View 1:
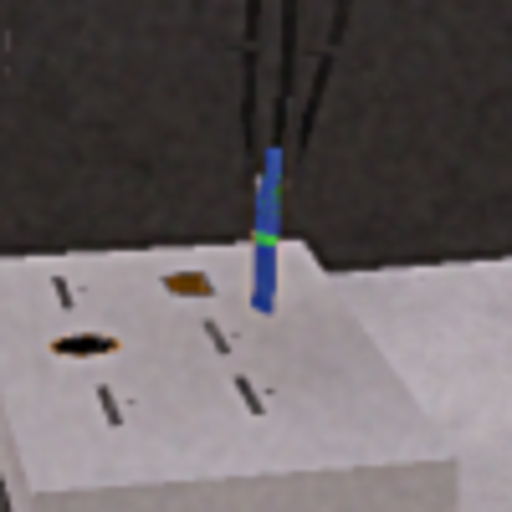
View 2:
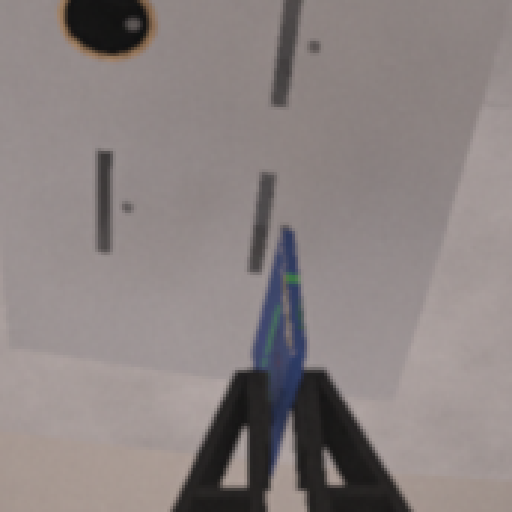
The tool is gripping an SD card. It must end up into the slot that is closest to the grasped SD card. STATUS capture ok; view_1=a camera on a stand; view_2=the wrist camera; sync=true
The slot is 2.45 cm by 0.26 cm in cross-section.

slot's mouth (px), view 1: (248, 395)
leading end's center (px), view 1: (262, 311)
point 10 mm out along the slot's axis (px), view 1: (248, 346)
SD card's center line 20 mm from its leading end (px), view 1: (267, 209)
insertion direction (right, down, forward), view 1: [-0.01, 0.97, 0.25]
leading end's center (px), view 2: (272, 291)
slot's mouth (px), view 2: (261, 225)
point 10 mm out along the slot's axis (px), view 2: (255, 266)
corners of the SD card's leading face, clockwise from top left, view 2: (280, 227), (294, 229), (264, 350), (251, 349)
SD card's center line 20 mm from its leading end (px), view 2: (277, 367)
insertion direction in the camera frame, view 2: [0.12, -0.68, 0.72]
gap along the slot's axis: 16.6 mm
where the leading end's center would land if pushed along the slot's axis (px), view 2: (280, 221)
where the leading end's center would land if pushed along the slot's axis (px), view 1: (263, 391)

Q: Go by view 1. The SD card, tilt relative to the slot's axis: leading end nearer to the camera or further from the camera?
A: nearer

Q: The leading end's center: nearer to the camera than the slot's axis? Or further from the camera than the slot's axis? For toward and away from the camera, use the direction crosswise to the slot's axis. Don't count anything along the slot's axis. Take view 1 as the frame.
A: further

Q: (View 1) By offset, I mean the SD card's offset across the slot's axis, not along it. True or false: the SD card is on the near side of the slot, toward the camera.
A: False

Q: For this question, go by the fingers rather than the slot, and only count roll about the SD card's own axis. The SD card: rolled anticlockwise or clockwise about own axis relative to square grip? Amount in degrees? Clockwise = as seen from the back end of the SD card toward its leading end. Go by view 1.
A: 10.0° clockwise

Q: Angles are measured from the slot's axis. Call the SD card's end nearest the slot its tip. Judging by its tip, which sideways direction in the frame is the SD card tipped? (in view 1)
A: Left

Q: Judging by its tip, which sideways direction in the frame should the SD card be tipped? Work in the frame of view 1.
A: Right

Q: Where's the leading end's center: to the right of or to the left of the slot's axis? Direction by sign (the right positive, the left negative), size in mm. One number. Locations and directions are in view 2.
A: 3.2

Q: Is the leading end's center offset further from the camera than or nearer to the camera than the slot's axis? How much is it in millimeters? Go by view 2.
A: 1.6 mm nearer

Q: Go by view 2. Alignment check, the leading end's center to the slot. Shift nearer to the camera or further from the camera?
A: further
